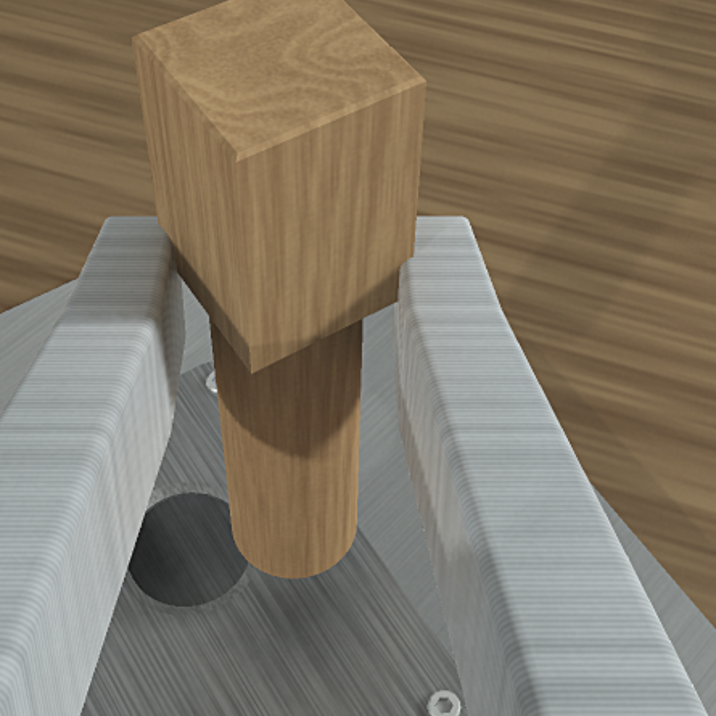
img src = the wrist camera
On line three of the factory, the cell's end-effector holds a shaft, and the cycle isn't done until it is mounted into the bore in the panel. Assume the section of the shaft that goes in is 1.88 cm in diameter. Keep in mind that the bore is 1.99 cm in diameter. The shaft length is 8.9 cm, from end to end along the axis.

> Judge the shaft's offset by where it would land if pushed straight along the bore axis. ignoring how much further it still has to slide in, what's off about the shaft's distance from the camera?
it's too close
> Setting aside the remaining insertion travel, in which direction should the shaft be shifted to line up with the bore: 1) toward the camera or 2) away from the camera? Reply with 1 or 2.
2
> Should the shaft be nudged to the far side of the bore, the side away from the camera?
Yes
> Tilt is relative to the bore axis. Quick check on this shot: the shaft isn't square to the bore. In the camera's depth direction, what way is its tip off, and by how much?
Toward the camera, 2°
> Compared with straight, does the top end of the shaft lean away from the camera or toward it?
away
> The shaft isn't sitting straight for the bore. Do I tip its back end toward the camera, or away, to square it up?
Toward
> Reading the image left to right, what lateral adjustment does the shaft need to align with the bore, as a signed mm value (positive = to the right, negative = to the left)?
-17 mm
